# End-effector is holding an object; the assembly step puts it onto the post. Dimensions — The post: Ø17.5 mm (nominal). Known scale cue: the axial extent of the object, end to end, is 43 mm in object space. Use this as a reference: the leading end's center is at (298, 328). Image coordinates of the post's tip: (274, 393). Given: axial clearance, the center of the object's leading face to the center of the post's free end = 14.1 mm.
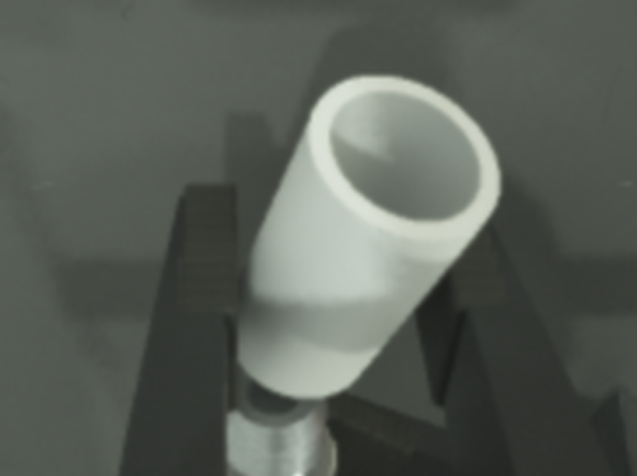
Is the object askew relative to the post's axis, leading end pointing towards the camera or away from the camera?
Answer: Away
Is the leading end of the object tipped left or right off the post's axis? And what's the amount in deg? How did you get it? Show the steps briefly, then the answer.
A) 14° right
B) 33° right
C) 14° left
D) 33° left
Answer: Leading end at (298, 328)
30 mm back along its center line: (367, 217)
If it were straight, that would be at (307, 162)
The difference has a component of 60.8 px right
At about 8.16 px/mm, that's 60.8 / 8.16 = 7.5 mm
Its rear end leans asin(7.5 / 30) = 14° that way, so its leading end points left
=> C
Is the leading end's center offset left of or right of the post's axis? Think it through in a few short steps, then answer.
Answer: Leading end at (298, 328), post at (274, 393)
Gap along the axis ≈ 14.1 mm
Pushed straight on, it lands at (295, 389)
Its miss has a component of 20.9 px right
Scale that way ≈ 6.31 px/mm
Offset = 20.9 / 6.31 = 3.3 mm
=> Right
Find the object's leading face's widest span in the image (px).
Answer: 150 px
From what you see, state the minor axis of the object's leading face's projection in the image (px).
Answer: 128 px
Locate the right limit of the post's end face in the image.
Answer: (317, 395)
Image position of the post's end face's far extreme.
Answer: (276, 361)
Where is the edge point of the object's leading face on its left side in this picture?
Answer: (225, 316)
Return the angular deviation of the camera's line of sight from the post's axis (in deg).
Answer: 39°
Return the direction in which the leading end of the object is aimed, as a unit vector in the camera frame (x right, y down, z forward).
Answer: [-0.22, 0.52, 0.83]
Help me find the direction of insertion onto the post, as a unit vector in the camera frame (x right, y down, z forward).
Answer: [0.01, 0.75, 0.66]
